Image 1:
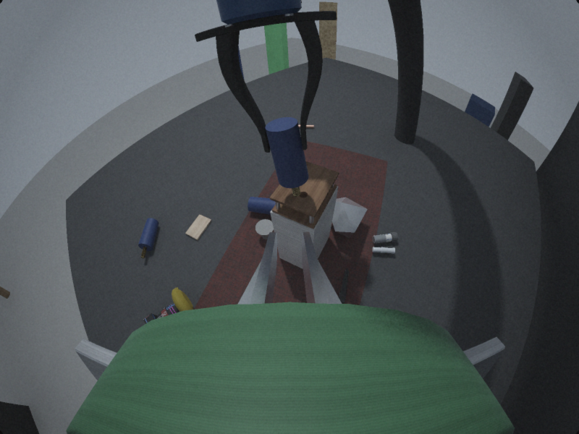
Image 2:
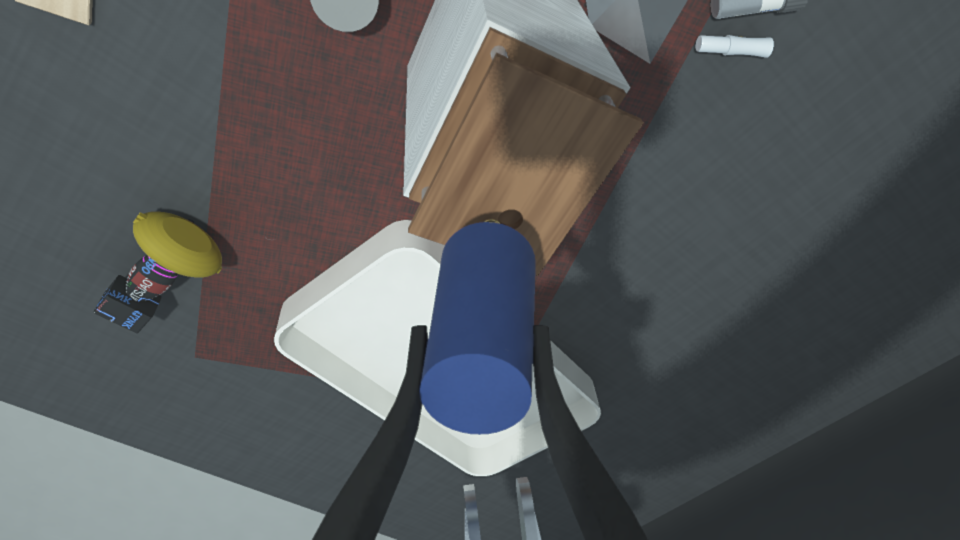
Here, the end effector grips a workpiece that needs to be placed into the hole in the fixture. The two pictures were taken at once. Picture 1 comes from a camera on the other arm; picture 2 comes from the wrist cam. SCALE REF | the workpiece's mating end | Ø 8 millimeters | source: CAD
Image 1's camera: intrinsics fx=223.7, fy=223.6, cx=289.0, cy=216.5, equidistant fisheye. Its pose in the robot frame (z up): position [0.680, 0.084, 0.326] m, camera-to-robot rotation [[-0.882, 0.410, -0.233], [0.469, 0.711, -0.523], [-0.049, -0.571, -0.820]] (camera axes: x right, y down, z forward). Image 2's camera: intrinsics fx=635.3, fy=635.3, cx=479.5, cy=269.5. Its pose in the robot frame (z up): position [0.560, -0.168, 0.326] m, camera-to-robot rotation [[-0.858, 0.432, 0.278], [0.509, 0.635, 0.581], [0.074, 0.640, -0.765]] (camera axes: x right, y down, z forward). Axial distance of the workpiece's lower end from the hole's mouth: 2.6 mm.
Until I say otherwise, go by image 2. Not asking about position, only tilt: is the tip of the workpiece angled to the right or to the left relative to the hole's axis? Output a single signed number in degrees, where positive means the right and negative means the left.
6.8
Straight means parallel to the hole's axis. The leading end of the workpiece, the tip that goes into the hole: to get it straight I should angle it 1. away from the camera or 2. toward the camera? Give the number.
2
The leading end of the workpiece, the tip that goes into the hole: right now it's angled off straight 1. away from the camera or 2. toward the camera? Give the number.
1
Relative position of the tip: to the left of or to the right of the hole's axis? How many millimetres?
6.9 mm left
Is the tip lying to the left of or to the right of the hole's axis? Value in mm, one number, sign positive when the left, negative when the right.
6.9
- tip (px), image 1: (296, 194)
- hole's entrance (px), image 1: (303, 194)
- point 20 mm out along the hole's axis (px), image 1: (303, 181)
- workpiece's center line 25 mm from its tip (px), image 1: (292, 175)
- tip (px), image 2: (491, 228)
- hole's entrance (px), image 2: (510, 219)
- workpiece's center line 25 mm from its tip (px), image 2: (487, 269)
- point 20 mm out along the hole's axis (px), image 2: (517, 256)
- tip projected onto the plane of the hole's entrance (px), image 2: (490, 224)
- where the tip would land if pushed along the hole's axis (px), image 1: (296, 195)
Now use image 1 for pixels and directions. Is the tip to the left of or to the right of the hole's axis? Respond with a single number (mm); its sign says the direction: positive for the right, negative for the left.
-6.8
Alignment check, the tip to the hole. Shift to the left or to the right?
right
